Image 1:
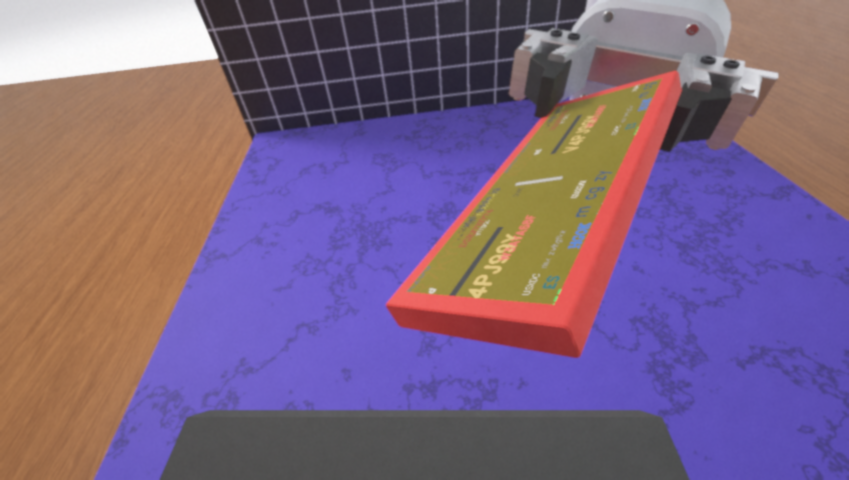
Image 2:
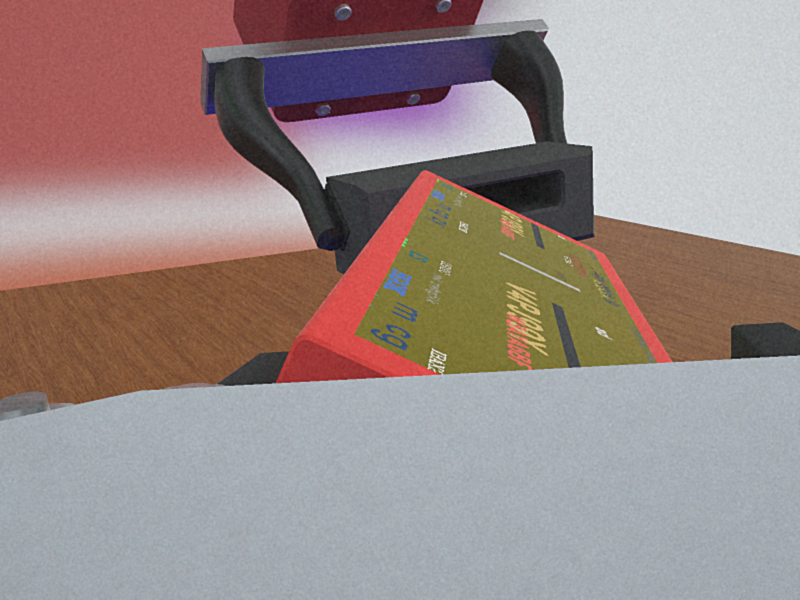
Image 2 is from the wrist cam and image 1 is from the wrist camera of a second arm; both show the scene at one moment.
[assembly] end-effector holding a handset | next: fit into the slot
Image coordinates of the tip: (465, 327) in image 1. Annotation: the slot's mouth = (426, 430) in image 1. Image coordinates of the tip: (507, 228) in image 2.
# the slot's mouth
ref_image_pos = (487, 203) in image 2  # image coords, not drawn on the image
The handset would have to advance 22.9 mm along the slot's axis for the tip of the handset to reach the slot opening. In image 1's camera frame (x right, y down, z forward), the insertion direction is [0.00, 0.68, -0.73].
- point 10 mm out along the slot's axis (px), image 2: (507, 208)
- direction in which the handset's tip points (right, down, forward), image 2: [0.11, -0.27, 0.96]
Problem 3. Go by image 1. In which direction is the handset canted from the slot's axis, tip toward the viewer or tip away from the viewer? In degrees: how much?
away, 1°
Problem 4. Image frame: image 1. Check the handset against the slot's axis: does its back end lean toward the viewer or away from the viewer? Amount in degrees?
toward, 1°
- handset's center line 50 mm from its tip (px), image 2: (511, 278)
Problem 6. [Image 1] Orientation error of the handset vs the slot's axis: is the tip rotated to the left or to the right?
left
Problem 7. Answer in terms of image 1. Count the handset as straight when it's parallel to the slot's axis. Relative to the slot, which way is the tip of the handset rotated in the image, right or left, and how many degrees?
Left, 32 degrees
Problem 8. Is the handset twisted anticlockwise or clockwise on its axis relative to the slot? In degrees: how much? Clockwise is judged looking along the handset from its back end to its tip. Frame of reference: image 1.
clockwise, 30°
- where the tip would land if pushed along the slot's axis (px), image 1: (475, 434)
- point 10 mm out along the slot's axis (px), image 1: (426, 377)
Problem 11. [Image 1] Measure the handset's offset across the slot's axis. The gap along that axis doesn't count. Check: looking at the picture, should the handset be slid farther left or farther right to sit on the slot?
Farther left
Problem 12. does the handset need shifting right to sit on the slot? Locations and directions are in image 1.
no
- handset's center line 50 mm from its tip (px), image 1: (544, 203)
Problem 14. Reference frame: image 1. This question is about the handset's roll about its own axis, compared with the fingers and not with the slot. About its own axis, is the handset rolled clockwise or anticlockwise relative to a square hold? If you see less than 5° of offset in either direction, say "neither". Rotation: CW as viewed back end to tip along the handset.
clockwise
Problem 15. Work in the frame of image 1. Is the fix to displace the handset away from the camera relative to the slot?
No
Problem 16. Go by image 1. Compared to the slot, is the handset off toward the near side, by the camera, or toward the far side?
Toward the far side, 2 mm.
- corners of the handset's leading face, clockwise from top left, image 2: (422, 168), (607, 255), (590, 287), (407, 201)
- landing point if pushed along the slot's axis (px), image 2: (460, 214)
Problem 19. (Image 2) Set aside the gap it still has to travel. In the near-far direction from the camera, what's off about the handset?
It's too near the camera.
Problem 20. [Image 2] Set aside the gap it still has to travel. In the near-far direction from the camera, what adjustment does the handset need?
Move it farther from the camera.
